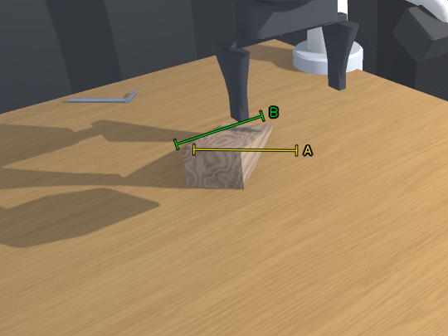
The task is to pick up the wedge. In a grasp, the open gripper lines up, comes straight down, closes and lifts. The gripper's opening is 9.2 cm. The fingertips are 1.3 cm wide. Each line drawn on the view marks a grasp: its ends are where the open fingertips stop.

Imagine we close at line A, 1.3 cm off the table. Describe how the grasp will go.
It's held firmly, and lifts cleanly.
